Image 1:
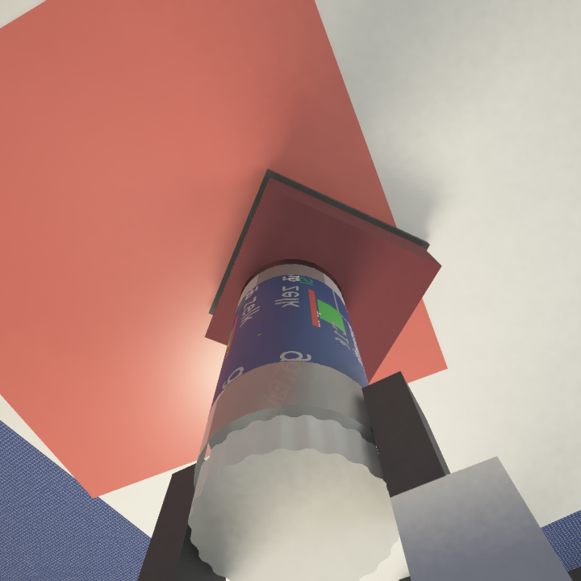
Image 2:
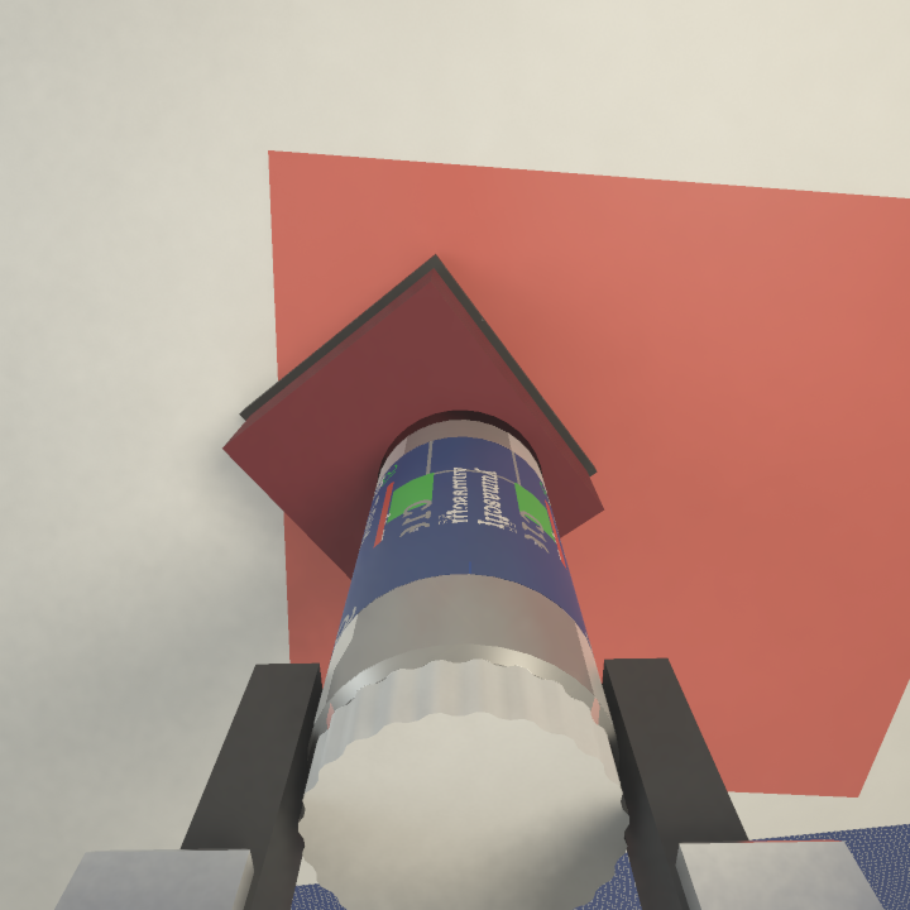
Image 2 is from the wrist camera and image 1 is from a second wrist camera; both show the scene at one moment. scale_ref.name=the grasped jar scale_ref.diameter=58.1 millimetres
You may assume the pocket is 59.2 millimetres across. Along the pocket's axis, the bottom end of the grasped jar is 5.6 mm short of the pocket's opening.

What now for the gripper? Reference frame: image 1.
It's lined up and straight, so push it straight in.
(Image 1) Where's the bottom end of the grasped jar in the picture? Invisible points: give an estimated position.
[291, 313]
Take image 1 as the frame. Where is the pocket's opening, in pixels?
[291, 309]
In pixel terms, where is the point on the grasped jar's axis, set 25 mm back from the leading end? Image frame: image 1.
[291, 335]
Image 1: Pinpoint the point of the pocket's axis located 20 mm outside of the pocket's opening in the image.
[291, 326]
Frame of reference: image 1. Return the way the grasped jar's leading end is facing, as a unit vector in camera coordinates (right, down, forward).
[-0.01, -0.40, 0.92]
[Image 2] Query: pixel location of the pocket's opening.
[460, 488]
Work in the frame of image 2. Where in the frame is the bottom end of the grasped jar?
[460, 496]
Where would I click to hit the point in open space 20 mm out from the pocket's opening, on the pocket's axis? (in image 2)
[460, 515]
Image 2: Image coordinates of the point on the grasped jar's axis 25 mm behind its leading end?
[460, 531]
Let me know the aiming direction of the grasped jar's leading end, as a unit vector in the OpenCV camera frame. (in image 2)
[0.00, -0.40, 0.92]
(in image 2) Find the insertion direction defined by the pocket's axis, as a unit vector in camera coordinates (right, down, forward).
[-0.01, -0.40, 0.92]
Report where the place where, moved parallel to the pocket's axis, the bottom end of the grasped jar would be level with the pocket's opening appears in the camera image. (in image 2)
[460, 489]
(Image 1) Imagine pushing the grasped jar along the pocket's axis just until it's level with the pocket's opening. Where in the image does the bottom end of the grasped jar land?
[291, 309]
